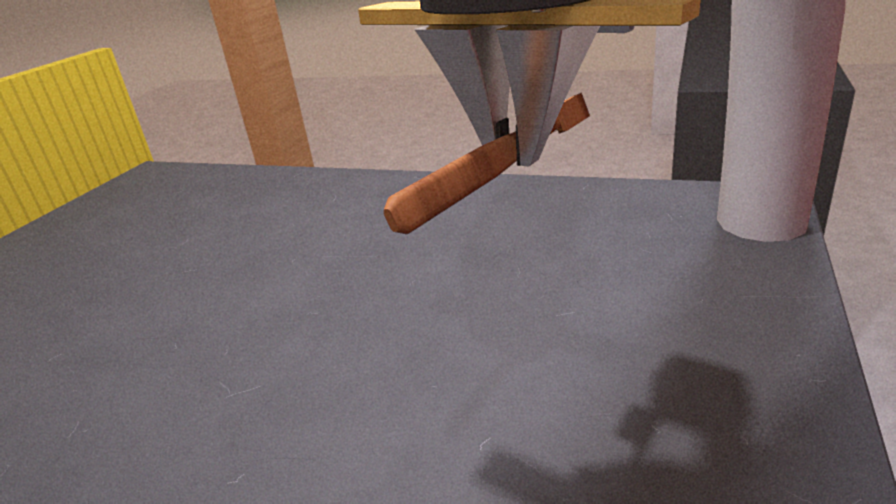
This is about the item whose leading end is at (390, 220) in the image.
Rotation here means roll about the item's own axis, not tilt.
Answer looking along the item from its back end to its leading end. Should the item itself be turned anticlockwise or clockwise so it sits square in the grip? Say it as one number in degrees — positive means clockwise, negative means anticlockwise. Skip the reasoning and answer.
-23

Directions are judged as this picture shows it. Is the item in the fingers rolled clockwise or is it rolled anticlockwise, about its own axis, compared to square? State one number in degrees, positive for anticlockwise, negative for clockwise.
+23

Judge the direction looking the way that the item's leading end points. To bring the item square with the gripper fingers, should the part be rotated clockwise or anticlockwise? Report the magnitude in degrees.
Anticlockwise, 23°
